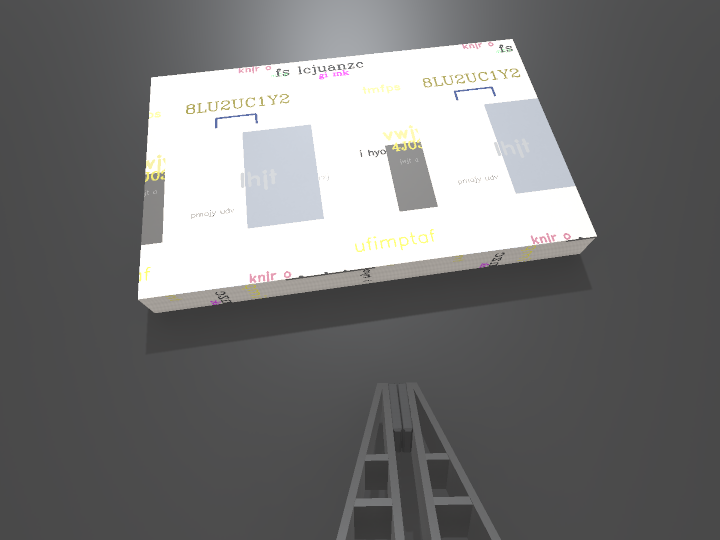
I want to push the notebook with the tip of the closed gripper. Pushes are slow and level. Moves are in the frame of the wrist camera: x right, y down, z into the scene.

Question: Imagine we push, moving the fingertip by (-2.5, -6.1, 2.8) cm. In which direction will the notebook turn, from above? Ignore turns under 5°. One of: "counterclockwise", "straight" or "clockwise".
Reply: clockwise
